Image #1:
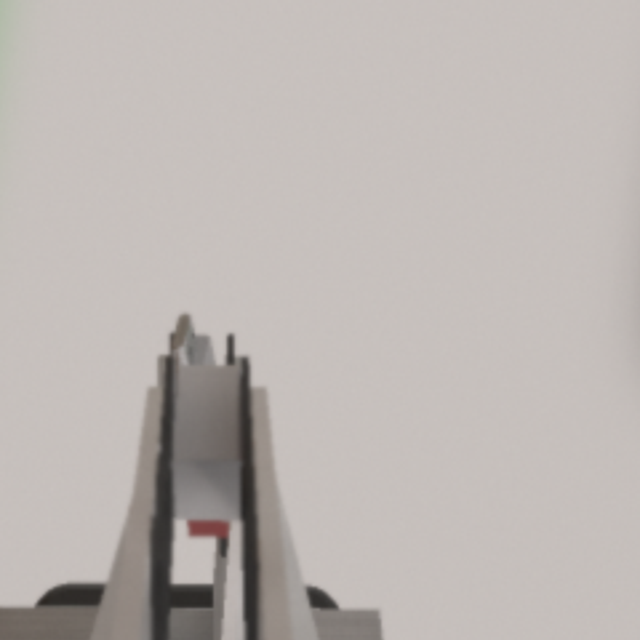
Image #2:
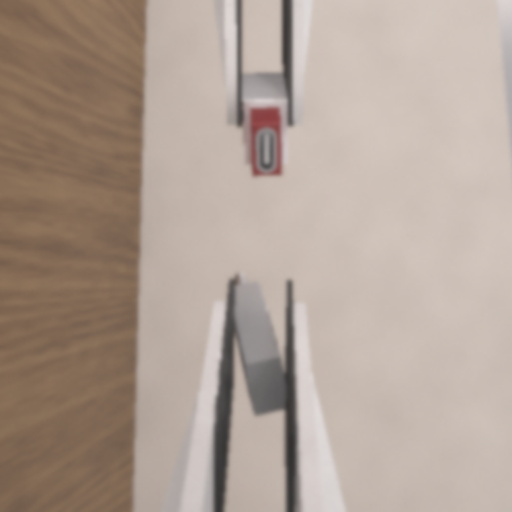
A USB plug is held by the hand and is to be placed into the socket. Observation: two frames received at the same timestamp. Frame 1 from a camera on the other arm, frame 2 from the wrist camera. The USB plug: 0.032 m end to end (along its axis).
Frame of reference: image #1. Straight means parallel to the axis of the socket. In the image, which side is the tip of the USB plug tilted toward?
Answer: Left

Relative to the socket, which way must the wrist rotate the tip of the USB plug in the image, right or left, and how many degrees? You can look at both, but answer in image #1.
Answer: Right, 7 degrees

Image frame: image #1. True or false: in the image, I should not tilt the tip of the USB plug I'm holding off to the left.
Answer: True

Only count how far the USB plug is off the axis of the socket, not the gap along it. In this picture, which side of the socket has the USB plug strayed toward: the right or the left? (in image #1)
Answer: It has strayed toward the left.

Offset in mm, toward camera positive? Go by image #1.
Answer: -32.3 mm

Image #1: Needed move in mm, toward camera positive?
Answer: 32.3 mm

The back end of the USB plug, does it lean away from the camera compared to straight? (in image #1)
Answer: No

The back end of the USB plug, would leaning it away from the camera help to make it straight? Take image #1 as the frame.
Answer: Yes

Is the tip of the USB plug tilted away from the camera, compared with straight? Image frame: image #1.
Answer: Yes
